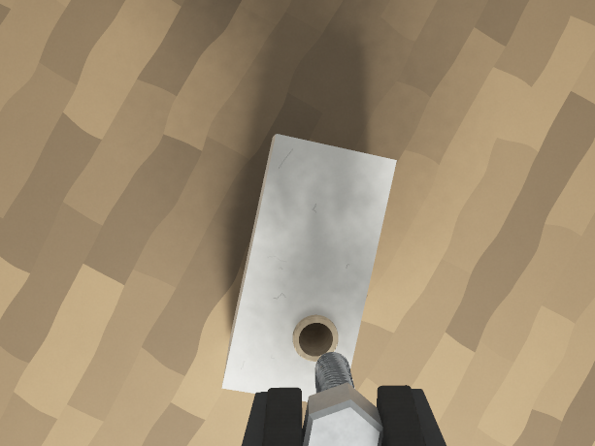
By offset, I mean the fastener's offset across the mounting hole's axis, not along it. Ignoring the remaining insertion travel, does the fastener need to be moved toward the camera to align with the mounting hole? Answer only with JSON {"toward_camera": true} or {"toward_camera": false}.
{"toward_camera": true}
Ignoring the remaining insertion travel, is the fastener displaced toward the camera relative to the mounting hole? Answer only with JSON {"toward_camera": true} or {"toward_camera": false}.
{"toward_camera": false}
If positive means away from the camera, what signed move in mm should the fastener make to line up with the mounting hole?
-2.8 mm
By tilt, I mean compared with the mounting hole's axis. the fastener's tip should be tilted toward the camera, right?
yes
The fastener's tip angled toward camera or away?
away
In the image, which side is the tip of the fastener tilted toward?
Right
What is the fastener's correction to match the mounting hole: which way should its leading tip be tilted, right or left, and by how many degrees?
Left, 4 degrees
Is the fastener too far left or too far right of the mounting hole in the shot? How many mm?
Right, 2.0 mm
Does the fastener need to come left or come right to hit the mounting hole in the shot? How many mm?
Left, 2.0 mm
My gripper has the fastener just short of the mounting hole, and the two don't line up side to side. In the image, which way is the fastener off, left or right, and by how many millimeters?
Right, 2.0 mm
